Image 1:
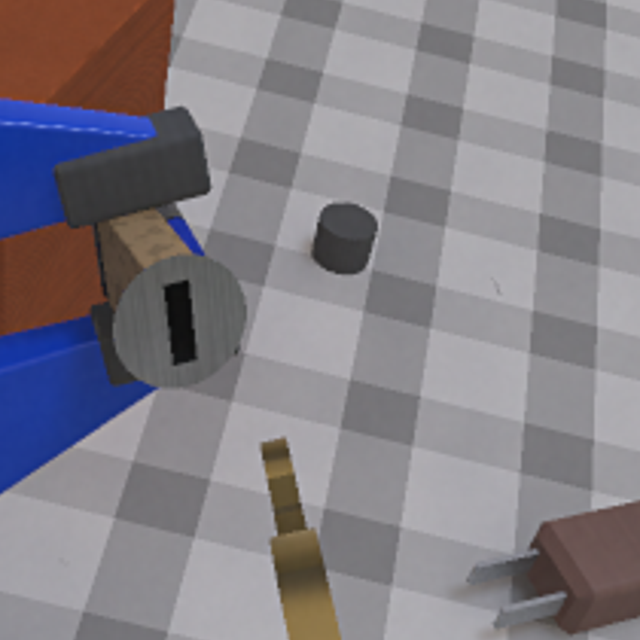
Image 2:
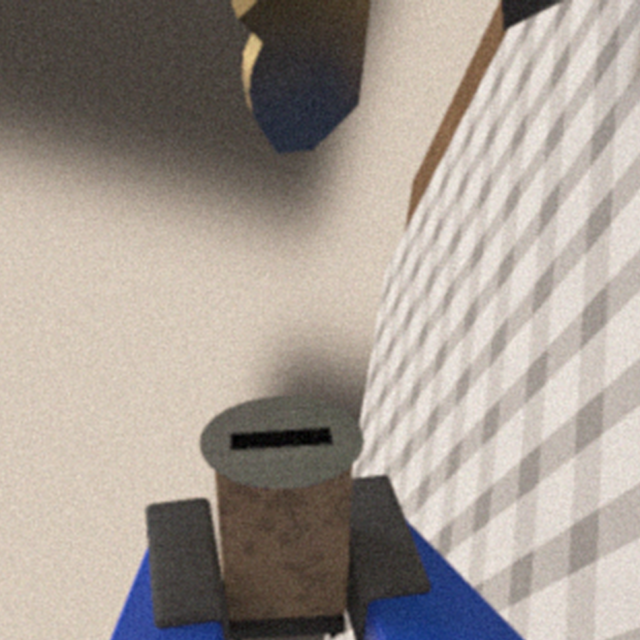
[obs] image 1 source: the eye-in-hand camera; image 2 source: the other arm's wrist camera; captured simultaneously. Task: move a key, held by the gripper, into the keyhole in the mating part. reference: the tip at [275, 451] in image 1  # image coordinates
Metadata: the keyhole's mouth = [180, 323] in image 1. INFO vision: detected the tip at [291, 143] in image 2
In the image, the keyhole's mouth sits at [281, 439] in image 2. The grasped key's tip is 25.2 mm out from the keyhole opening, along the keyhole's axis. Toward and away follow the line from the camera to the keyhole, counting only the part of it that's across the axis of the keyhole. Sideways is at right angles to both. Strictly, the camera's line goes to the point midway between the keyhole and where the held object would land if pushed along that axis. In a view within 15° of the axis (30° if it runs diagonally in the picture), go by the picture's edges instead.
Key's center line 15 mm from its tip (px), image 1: [297, 555]
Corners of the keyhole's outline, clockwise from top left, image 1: [163, 285], [189, 279], [197, 359], [172, 366]
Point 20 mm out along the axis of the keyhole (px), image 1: [248, 414]
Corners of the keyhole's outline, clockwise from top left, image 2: [229, 433], [330, 427], [333, 444], [230, 451]
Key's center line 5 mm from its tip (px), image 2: [294, 73]
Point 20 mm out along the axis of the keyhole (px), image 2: [276, 218]
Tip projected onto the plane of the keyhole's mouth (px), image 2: [293, 434]
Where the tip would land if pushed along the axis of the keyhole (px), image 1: [186, 332]
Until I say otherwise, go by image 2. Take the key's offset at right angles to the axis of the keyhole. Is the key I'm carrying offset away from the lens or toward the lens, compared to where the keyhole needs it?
It's offset away from the lens.
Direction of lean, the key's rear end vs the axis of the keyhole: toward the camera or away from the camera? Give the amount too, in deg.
14.6 degrees toward
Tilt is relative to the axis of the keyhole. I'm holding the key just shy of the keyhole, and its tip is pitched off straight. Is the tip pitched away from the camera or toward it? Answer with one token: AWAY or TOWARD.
AWAY
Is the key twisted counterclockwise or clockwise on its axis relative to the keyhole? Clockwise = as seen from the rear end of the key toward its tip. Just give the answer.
Counterclockwise
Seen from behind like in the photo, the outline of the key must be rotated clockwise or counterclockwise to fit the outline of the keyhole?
clockwise
